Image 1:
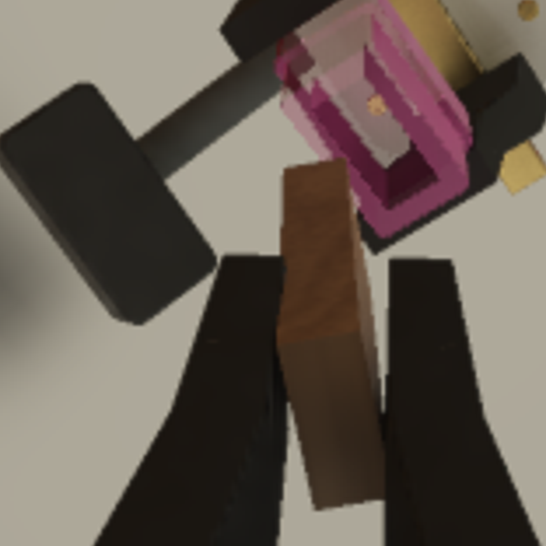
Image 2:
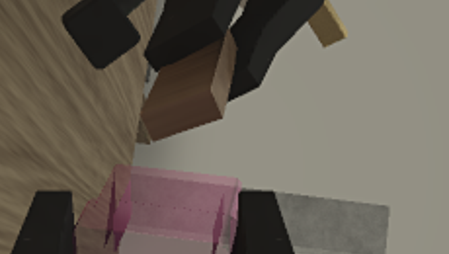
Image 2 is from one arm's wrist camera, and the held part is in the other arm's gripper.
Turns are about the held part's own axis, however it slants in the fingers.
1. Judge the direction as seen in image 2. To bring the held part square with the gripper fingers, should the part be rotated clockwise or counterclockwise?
Counterclockwise
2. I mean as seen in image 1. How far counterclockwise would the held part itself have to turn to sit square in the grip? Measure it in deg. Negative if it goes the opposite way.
-10.9
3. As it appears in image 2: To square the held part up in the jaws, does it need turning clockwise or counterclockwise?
Counterclockwise
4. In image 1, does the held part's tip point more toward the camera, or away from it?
Away
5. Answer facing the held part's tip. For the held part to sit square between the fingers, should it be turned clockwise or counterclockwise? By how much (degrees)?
Counterclockwise, 10.9°
